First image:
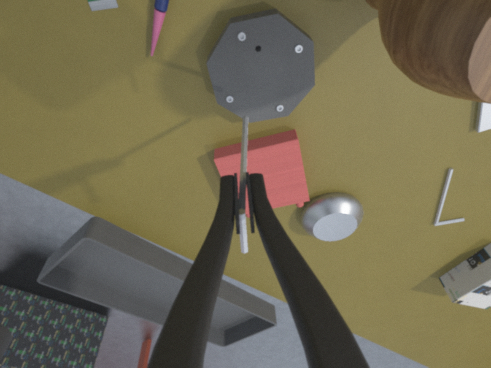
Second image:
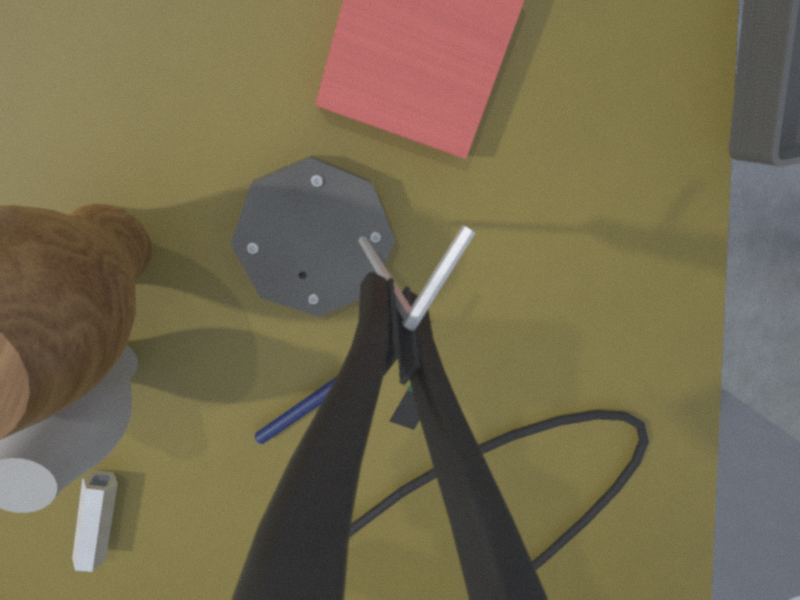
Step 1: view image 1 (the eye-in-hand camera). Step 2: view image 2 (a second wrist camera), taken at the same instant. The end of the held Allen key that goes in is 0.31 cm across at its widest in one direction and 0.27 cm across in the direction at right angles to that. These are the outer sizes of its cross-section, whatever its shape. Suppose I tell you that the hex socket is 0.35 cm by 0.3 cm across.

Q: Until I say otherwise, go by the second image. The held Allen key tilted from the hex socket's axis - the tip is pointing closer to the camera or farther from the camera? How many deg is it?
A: 0.7° closer
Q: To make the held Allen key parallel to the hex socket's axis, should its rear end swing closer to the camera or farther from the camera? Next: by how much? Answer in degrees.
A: 0.7° closer
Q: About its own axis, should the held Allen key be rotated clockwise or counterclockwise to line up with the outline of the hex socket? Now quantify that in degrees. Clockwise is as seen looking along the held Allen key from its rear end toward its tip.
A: Can't tell exactly from this view: probably between 34.0° clockwise and 4.0° clockwise. I'd look again from closer, or from another side.
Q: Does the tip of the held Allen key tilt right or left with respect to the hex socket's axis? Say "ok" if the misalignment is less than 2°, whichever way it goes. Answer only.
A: left
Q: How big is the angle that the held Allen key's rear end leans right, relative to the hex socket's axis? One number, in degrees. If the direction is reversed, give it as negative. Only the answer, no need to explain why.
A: 3.7
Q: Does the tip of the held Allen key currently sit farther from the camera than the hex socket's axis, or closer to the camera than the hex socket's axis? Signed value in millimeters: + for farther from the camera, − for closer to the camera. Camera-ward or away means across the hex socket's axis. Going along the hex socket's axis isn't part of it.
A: -17.0
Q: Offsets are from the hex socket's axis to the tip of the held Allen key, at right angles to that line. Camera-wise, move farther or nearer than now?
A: Farther
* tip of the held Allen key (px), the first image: (245, 117)
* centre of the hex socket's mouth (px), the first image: (258, 48)
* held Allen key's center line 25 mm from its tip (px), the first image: (244, 146)
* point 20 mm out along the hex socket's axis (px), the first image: (261, 63)
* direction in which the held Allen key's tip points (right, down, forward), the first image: [0.02, -0.69, 0.72]
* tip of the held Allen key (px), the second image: (362, 240)
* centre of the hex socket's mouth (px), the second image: (302, 275)
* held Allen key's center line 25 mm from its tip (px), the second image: (376, 263)
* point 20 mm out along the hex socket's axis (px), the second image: (301, 294)
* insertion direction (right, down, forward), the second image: [-0.17, -0.37, 0.91]
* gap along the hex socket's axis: 21.6 mm
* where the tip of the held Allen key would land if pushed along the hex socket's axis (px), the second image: (357, 225)
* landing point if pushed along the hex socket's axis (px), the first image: (244, 98)
